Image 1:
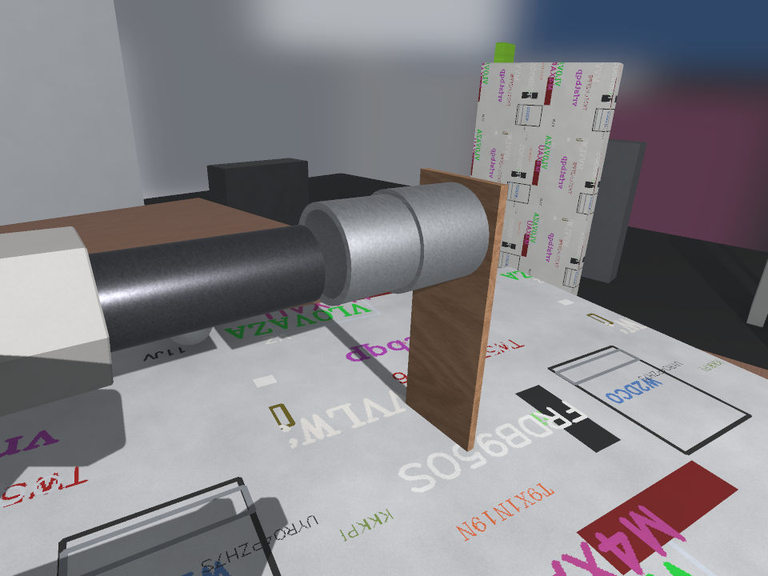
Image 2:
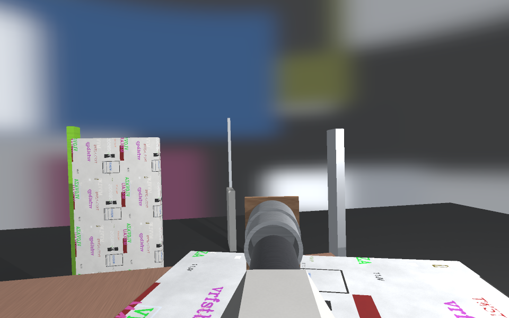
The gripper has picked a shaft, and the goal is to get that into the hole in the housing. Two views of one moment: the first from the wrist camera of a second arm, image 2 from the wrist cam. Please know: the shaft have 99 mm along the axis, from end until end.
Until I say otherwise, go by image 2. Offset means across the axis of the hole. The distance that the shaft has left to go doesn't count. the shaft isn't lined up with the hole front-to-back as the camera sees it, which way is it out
back, away from the camera
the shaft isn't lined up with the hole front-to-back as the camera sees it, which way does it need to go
forward, toward the camera
